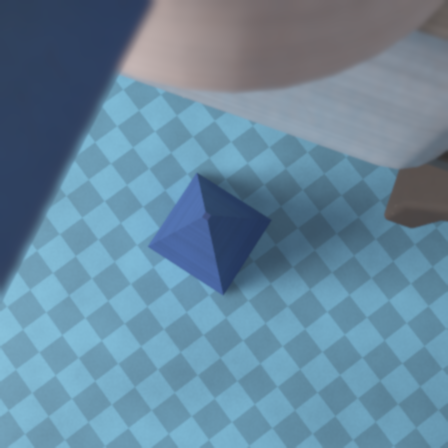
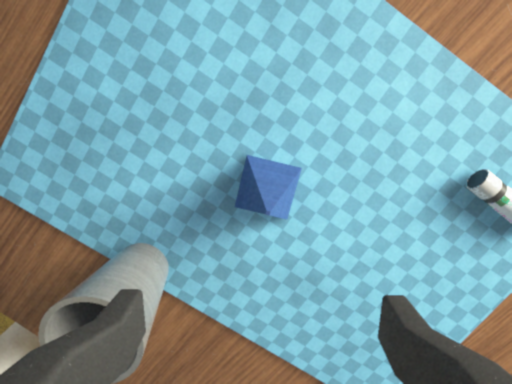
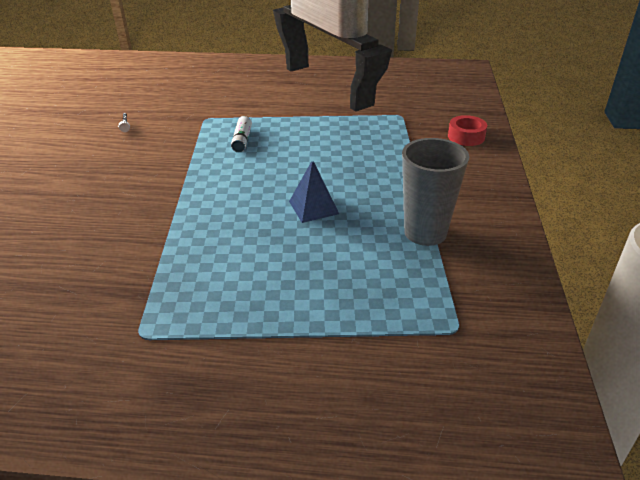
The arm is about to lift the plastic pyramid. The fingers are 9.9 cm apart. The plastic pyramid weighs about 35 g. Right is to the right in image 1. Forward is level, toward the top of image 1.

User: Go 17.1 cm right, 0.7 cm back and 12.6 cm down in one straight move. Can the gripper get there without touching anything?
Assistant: No.
